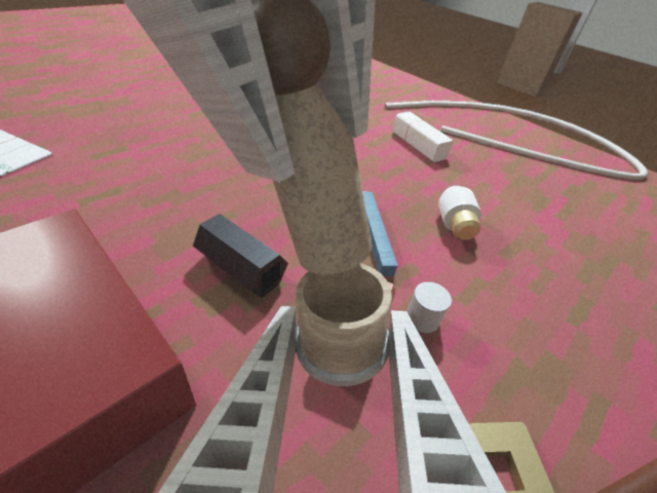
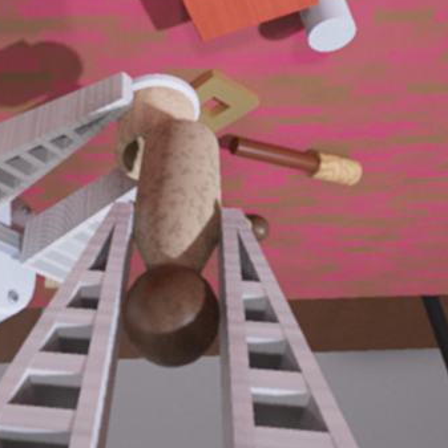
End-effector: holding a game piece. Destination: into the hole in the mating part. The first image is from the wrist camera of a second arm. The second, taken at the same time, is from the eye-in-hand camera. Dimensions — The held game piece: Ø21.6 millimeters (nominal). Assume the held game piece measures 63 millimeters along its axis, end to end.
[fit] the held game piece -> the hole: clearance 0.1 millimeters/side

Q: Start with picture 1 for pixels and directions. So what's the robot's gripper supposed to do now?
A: Tilt the game piece's rear end 11 deg to the right and 4 deg nearer to the camera, pivoting on its leading end. Shift the game piece 0.0023 m to the right and 0.0117 m nearer to the camera. Then guide it straight in.
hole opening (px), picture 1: [343, 291]
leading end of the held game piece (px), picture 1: [335, 251]
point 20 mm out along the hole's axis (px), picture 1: [344, 232]
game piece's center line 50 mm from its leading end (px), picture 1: [288, 64]
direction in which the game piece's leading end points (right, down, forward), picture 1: [0.21, 0.80, 0.56]
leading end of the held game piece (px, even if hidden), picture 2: [180, 147]
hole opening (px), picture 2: [157, 158]
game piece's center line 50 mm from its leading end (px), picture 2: [172, 298]
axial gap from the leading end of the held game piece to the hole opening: 0.0044 m
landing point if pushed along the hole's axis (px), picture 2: [180, 136]
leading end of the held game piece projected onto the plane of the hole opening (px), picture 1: [335, 262]
